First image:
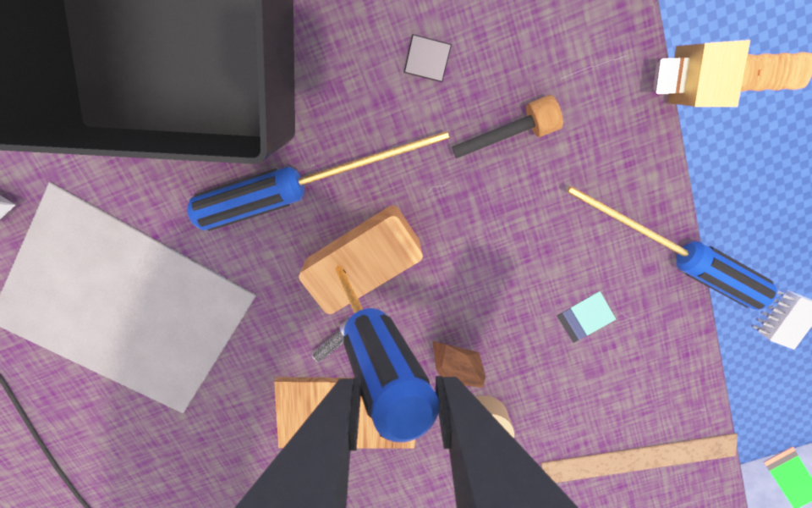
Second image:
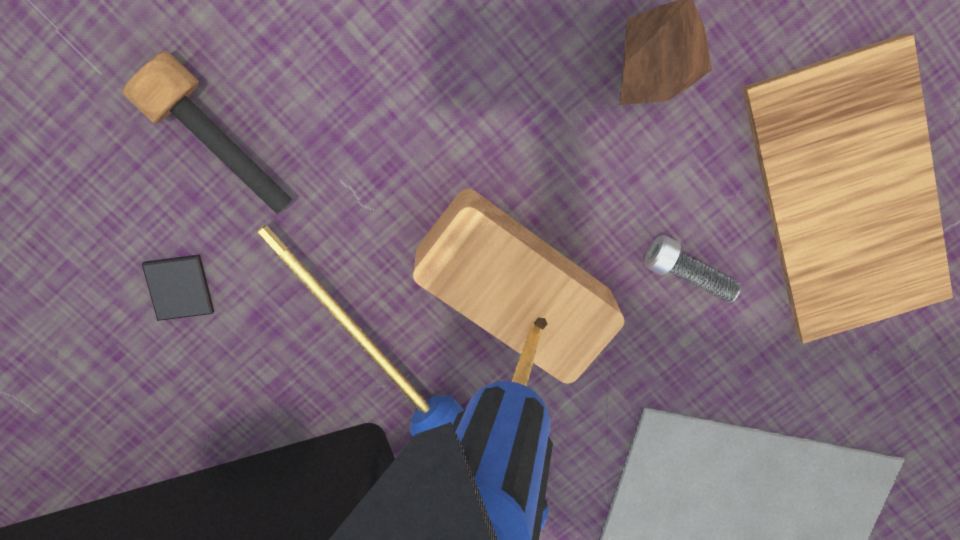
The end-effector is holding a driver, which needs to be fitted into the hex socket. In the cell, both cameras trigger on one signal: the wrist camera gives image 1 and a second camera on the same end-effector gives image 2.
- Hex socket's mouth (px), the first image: [341, 272]
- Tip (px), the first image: [338, 268]
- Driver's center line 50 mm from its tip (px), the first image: [353, 299]
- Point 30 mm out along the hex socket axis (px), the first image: [336, 296]
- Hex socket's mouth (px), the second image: [540, 323]
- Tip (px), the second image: [535, 331]
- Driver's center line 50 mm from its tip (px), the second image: [521, 375]
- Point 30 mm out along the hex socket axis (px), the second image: [551, 365]
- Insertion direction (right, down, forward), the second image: [-0.03, -0.34, 0.94]
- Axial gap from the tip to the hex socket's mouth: 0.5 mm
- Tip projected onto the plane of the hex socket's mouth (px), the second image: [535, 330]
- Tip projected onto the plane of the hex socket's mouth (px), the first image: [338, 268]
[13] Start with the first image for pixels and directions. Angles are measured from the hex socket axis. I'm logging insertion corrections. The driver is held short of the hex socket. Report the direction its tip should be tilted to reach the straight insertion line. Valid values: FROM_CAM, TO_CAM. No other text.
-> TO_CAM
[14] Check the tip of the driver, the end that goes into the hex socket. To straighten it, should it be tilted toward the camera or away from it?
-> Toward the camera
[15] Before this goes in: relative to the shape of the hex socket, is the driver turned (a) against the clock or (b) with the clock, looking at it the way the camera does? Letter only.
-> b
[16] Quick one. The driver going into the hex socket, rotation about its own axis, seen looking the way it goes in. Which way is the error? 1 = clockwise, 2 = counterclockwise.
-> 1
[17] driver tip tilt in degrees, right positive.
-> -11
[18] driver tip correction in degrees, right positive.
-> 11
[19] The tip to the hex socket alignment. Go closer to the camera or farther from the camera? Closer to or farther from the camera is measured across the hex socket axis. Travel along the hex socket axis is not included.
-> Farther
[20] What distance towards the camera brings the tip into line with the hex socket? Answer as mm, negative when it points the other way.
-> -2.0
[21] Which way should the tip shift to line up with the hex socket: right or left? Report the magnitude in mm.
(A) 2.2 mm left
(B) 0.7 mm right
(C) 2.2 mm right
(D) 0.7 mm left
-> C
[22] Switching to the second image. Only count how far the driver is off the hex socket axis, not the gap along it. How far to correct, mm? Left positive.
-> -2.2 mm
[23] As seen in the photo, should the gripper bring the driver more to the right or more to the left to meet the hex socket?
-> It should bring it more to the right.
